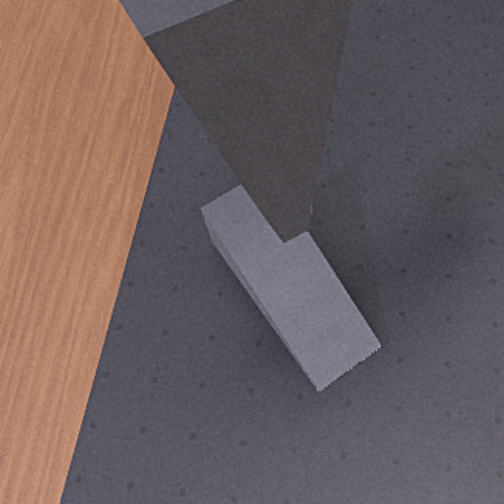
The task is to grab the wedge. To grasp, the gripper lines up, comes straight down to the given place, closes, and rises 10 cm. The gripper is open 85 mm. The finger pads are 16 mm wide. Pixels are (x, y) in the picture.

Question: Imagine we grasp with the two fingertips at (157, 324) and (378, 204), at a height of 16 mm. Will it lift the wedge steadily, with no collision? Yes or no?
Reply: Yes
